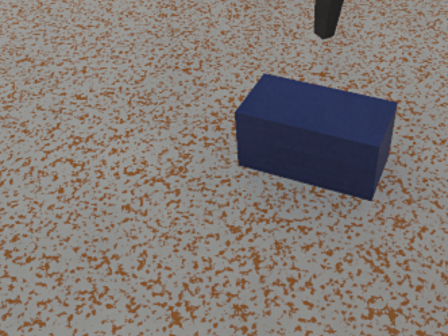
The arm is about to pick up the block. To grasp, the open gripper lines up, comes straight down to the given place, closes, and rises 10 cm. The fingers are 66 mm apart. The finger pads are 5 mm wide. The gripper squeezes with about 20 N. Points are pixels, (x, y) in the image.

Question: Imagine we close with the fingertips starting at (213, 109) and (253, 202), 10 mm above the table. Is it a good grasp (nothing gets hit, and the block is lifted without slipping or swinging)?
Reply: No.
